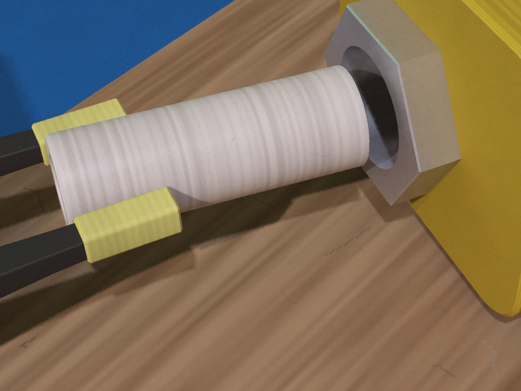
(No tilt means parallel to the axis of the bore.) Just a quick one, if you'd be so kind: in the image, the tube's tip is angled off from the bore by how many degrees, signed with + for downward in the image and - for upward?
+3°

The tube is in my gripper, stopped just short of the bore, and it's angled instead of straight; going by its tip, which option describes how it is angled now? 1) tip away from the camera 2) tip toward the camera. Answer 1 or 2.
2

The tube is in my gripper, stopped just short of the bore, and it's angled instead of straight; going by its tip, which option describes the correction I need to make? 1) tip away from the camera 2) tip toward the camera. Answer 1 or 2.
1
